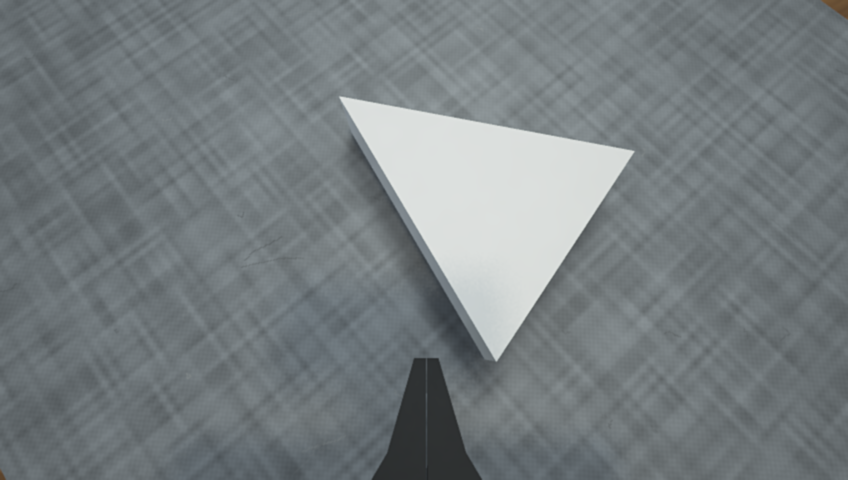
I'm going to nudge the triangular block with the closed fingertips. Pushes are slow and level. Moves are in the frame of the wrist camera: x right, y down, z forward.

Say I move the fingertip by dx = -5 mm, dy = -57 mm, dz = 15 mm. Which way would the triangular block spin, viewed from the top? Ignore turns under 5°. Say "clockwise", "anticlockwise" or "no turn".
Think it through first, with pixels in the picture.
The push goes from [426, 380] to [411, 181].
In the picture, it goes mostly up.
The center of mass is at [482, 207].
The push's line passes left of the center of mass.
Pushing up, left of the center of mass, turns it clockwise.
Answer: clockwise
